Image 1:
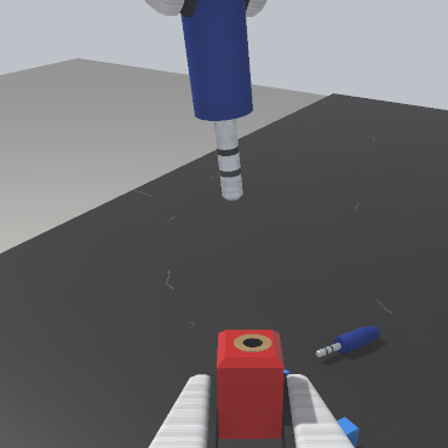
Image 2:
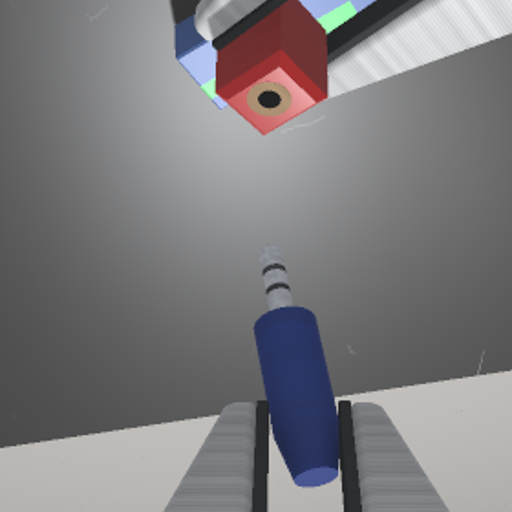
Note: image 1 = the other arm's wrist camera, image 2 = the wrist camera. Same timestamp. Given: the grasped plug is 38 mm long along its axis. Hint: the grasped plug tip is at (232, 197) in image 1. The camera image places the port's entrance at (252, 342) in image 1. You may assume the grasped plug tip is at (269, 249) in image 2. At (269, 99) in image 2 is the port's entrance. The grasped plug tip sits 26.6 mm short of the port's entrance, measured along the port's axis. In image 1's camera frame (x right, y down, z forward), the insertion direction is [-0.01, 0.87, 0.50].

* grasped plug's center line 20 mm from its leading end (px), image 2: (292, 360)
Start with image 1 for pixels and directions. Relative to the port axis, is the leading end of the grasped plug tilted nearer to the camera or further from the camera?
further
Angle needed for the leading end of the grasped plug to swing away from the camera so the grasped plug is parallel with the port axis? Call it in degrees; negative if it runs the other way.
-8
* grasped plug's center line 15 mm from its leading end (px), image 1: (223, 105)
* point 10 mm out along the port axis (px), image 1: (253, 293)
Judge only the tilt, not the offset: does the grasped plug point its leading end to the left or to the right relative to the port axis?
right
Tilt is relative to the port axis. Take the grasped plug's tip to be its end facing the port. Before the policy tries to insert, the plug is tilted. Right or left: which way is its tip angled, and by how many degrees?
Right, 5 degrees
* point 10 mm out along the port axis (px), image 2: (268, 146)
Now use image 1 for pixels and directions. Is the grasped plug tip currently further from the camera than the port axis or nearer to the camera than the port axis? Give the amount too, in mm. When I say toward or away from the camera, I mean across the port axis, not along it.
further, 2.7 mm
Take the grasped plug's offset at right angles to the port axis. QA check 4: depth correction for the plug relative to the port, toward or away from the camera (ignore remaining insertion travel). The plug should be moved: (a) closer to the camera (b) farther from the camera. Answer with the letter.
a
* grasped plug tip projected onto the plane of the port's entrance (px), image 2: (270, 120)
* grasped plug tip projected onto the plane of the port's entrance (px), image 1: (234, 336)
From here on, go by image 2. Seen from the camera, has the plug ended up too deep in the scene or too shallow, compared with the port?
Too deep
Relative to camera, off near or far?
Far
